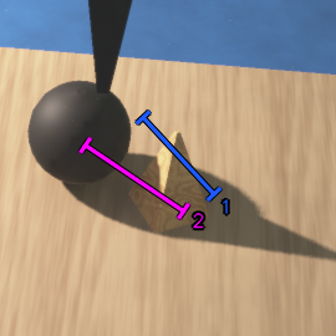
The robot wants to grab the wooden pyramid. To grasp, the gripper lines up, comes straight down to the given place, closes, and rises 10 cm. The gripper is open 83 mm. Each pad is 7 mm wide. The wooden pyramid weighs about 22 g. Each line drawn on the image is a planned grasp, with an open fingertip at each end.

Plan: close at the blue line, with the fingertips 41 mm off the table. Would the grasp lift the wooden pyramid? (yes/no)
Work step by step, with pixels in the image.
Open fingertips: (143, 117) and (214, 194)
Way in: clear.
The fingers overlap it by 22 mm from their tips.
Width at the pads: 15 mm
Once gripped, the pads press on it about 15° from head-on.
Weight: about 22 g
Center of mass: (171, 186), 4 mm horizontally from the middle of where it's gripped
The pads can hold that.
Answer: yes
